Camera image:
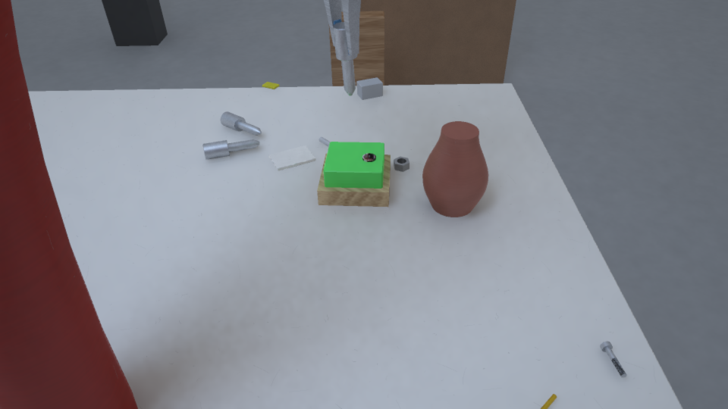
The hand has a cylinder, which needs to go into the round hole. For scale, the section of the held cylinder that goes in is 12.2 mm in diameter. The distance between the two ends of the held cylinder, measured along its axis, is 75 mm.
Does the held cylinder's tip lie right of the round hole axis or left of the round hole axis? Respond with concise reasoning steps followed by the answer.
Tip at (350,94), round hole at (369,156)
Gap along the axis ≈ 88.5 mm
Pushed straight in, it lands at (353,164)
Its miss has a component of 16.4 px left
Scale that way ≈ 0.84 px/mm
Offset = 16.4 / 0.84 = 19.5 mm
So: Left
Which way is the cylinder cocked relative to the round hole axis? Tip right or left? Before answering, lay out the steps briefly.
Tip at (350,94)
50 mm back along its center line: (346,50)
If it were straight, that would be at (348,49)
The difference has a component of 2.6 px left
At about 0.99 px/mm, that's 2.6 / 0.99 = 2.6 mm
Its back end leans asin(2.6 / 50) = 3° that way, so its tip points right
So: Right
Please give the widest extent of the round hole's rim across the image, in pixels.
11 px
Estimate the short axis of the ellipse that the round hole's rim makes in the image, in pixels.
6 px
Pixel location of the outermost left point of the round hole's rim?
(363,156)
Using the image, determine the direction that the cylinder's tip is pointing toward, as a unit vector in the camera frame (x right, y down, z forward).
[0.07, 0.78, 0.62]
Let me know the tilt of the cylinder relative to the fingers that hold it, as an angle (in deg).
0 deg
